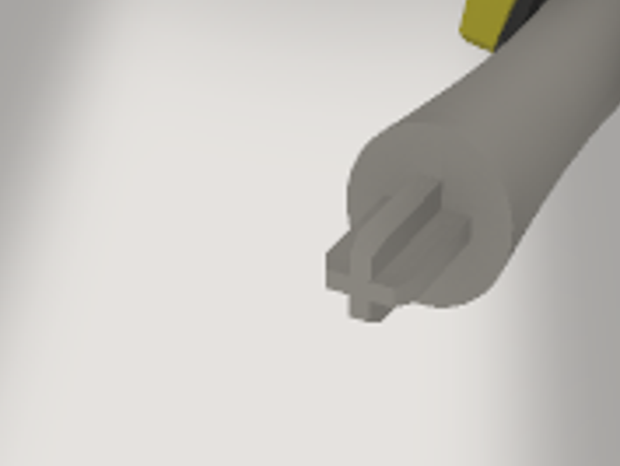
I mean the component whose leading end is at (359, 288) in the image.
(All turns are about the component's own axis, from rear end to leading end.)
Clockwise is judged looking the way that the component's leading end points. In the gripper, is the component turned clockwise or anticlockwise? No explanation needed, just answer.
Clockwise
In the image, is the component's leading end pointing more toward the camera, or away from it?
Toward
